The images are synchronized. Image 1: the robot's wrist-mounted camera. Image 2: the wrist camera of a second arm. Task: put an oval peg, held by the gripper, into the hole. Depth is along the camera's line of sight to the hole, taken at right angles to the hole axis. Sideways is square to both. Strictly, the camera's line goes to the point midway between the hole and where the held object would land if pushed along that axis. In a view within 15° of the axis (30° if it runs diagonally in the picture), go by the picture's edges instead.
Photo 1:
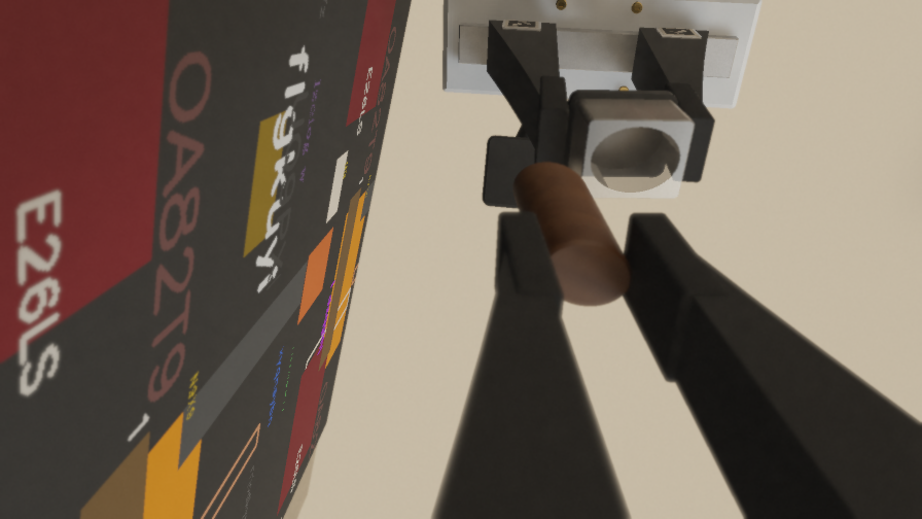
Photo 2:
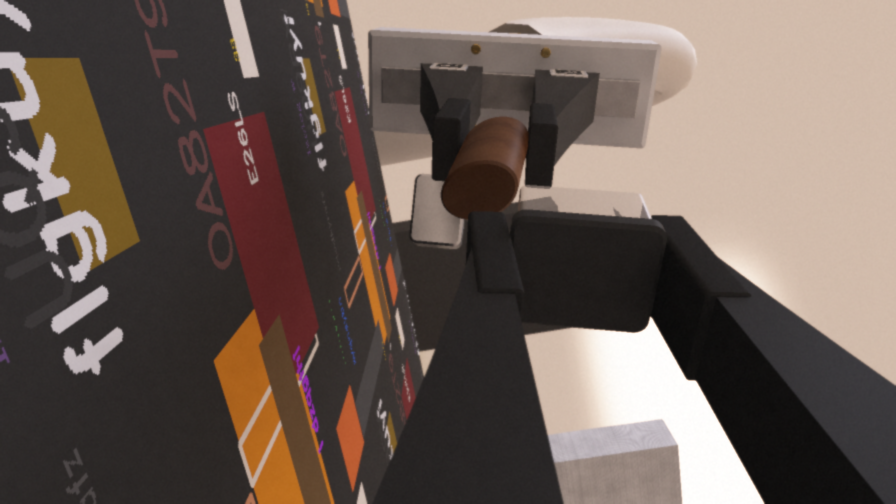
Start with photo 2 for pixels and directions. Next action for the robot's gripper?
Tilt the oval peg's back end 4° left and 3° away from the camera, pivoting on its leading end. Twist it 30° counterclockwise, as seen from its back end. Shift the oval peg 26 mm right and 6 mm away from the camera. Then guide it straight in.

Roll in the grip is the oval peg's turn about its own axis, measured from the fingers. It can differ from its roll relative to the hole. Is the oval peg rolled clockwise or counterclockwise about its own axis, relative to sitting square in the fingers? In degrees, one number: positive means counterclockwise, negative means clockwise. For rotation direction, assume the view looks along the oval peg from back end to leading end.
-30

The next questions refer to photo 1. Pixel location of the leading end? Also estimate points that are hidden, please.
[550, 191]

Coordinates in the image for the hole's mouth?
[635, 160]

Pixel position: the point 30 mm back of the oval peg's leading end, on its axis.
[577, 253]

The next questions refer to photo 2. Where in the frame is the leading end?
[478, 192]

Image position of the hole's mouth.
[575, 233]

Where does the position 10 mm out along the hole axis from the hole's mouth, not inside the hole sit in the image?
[573, 217]

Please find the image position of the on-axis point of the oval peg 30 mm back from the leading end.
[492, 152]

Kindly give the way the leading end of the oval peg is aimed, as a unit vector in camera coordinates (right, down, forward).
[-0.19, 0.50, -0.85]

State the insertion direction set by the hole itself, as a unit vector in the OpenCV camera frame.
[-0.12, 0.45, -0.88]

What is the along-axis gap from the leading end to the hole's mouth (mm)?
13 mm

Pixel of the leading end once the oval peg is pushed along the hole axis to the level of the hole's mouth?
[474, 210]

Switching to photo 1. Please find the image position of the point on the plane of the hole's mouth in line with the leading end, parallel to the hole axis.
[543, 172]

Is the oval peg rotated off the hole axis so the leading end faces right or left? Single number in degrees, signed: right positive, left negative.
-1

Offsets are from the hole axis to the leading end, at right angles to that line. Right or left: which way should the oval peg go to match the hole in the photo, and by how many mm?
Right, 24 mm

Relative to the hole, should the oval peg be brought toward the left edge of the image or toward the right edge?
It should be brought toward the right edge.
